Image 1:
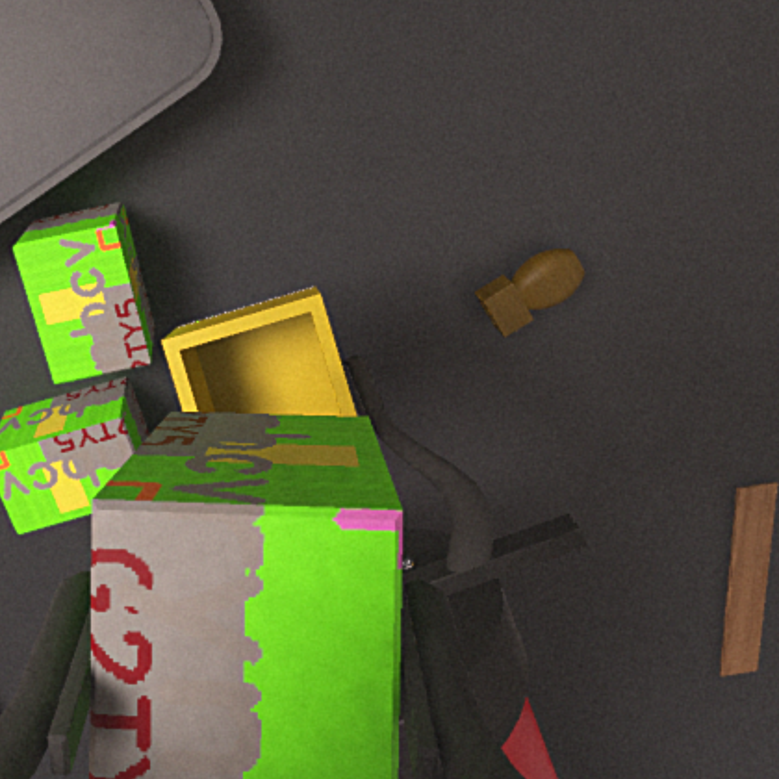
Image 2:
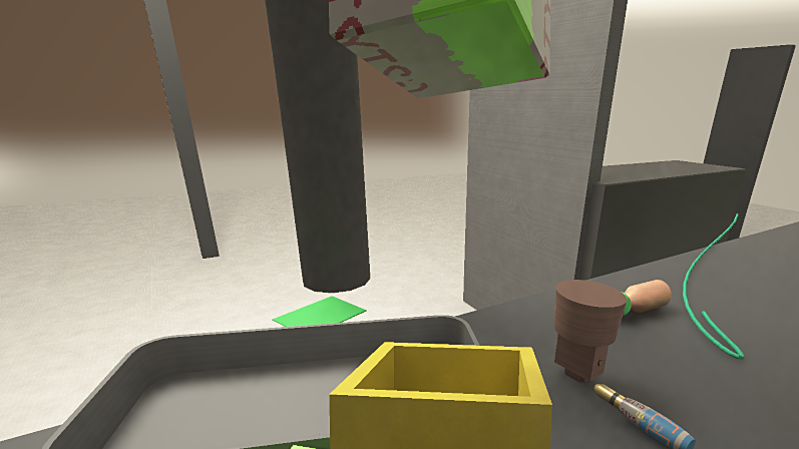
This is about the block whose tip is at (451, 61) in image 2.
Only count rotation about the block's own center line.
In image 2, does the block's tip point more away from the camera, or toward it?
Toward
